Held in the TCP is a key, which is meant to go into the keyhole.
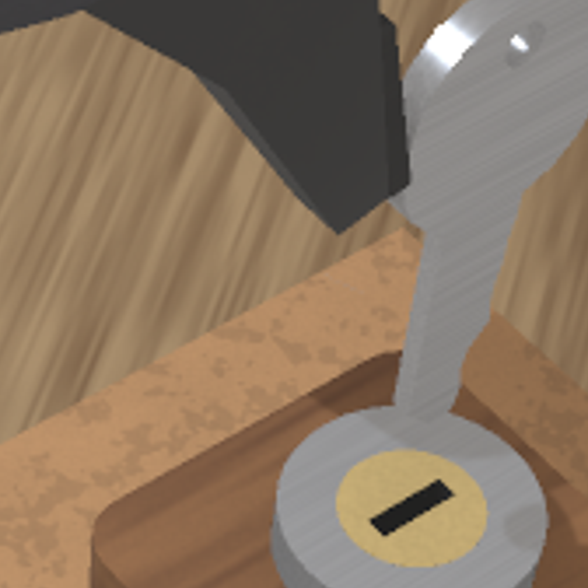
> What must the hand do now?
It's lined up and straight, so slide it straight in.
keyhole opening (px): [411, 507]
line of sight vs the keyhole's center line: 41°
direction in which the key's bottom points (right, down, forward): [-0.03, 0.54, 0.84]
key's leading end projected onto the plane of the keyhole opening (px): [411, 508]
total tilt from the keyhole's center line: 0°
